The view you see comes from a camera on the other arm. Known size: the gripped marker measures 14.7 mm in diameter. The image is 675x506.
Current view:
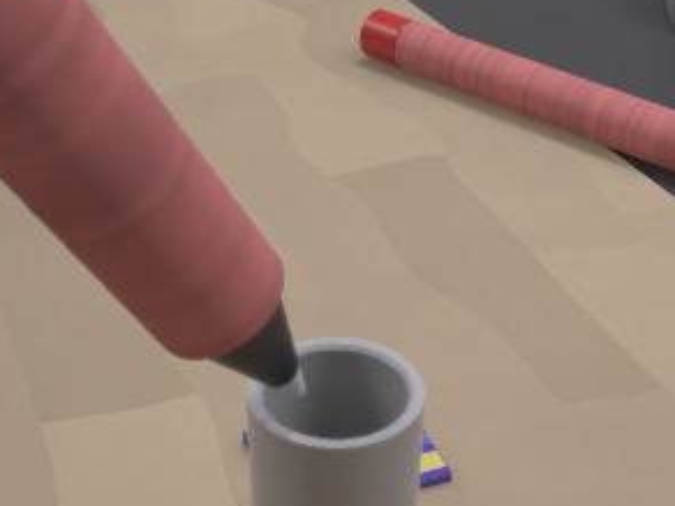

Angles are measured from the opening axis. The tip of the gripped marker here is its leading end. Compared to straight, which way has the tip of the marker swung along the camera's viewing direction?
Away from the camera
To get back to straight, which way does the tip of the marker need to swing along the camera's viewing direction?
Toward the camera
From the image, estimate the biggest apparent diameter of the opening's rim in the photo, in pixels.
146 px
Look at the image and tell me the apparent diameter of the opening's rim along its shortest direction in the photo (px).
90 px
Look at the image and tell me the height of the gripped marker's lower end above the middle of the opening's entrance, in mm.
1.4 mm
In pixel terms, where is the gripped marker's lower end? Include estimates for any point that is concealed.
[299, 392]
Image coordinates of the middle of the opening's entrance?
[335, 389]
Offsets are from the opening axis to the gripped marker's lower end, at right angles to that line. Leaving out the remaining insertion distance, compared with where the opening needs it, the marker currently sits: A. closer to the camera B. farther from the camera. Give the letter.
A
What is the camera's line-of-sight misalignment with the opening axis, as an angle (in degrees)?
52 degrees
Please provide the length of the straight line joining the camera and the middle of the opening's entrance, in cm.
13.6 cm
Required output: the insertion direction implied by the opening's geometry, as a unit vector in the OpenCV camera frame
[-0.03, 0.80, 0.60]
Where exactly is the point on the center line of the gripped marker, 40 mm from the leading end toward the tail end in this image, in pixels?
[93, 152]
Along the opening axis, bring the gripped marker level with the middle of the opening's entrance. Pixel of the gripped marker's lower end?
[299, 402]
